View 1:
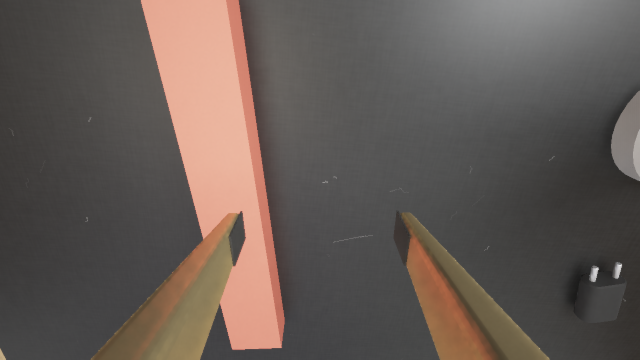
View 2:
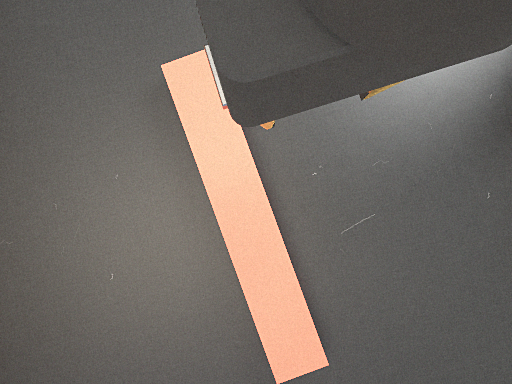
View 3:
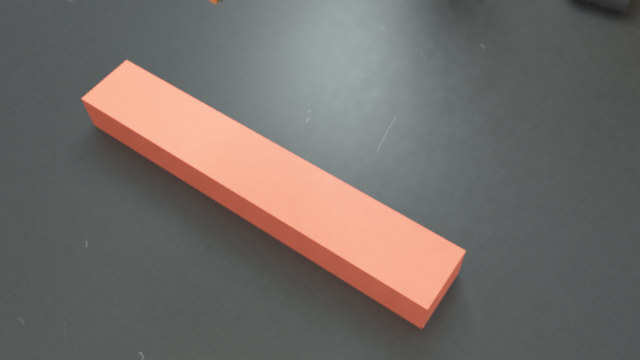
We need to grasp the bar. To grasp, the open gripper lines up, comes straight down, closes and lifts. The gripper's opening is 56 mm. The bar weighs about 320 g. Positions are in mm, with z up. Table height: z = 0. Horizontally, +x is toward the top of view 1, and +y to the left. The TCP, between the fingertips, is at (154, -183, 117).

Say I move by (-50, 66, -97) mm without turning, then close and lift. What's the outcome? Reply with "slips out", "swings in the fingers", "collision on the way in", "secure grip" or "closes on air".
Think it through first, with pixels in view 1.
Open fingertips: (192, 209) and (268, 209)
Their height above the table: 19 mm
Way in: clear.
The fingers overlap it by 10 mm from their tips.
Width at the pads: 44 mm
Once gripped, the pads press on it head-on.
Weight: about 320 g
Center of mass: (234, 208), 2 mm horizontally from the middle of where it's gripped
The pads can hold that.
Answer: secure grip

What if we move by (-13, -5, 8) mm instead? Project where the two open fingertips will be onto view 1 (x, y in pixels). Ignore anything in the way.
(256, 267) and (409, 266)

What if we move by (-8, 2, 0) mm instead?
(241, 241) and (388, 241)

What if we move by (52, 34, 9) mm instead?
(91, 81) and (296, 81)

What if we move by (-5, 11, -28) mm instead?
(234, 200) and (356, 199)
